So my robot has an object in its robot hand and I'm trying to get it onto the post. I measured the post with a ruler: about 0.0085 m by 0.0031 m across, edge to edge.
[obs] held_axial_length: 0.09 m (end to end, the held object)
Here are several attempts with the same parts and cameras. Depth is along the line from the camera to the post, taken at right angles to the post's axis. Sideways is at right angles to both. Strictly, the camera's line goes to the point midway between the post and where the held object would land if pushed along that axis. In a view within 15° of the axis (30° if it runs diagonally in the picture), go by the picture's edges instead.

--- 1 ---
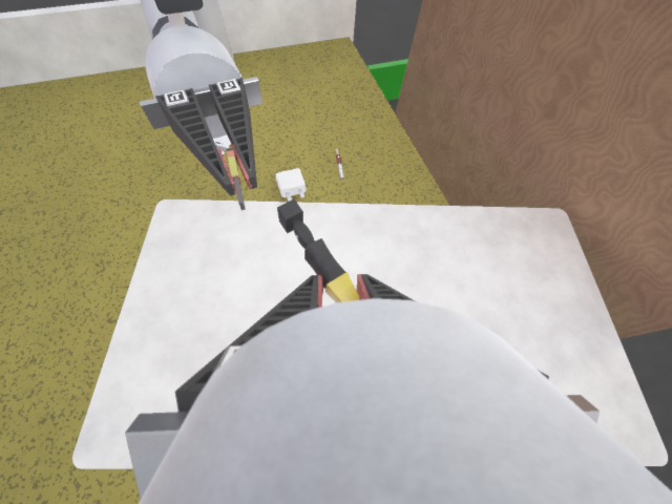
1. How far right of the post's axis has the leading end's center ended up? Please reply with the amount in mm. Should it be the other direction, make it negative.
27.2
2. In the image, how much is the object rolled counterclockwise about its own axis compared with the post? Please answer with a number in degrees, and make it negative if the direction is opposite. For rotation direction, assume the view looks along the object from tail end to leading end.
0
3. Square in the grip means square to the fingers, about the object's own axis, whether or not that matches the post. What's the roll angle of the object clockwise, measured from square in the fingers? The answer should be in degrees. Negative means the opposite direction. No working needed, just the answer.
5
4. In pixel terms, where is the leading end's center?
(286, 210)
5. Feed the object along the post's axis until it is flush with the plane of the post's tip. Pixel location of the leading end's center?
(278, 183)
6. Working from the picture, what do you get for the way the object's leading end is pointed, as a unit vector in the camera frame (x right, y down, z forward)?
[-0.56, -0.78, 0.29]

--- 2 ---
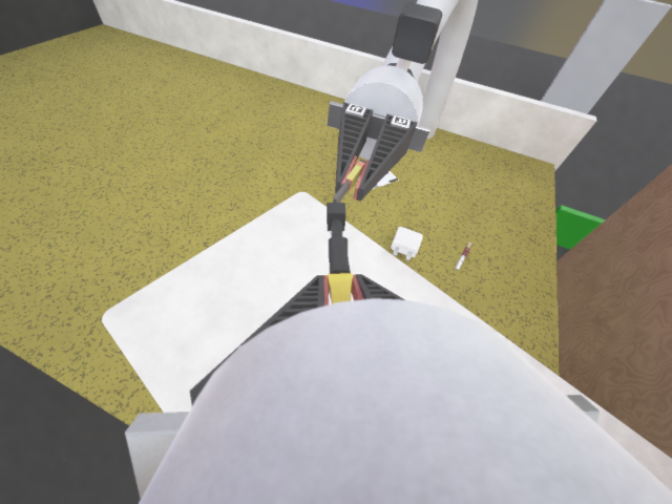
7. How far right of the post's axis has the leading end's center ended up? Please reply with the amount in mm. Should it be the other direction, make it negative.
4.1
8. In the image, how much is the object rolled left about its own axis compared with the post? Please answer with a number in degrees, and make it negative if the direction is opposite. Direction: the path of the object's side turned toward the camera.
6
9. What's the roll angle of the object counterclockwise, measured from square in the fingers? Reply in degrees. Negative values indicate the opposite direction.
0
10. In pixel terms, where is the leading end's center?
(335, 211)
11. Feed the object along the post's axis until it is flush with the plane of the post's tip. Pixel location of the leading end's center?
(339, 205)
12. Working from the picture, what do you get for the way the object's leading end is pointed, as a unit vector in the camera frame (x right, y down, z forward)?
[-0.04, -0.80, 0.60]
